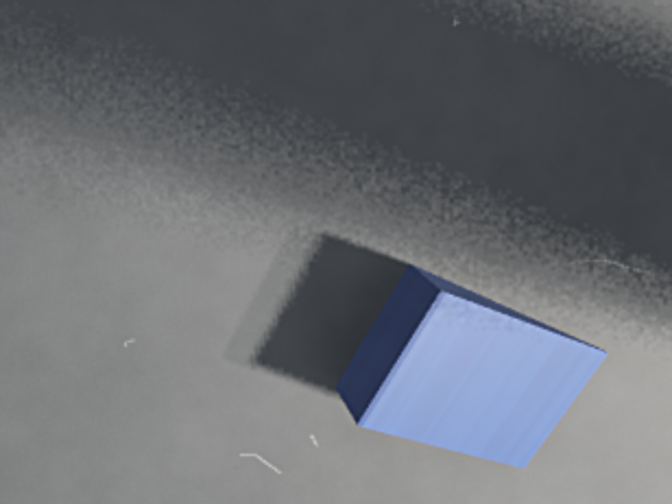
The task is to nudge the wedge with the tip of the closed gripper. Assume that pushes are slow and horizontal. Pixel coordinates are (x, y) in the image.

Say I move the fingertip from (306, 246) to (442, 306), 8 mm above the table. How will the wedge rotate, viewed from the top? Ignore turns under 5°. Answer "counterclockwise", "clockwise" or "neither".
clockwise
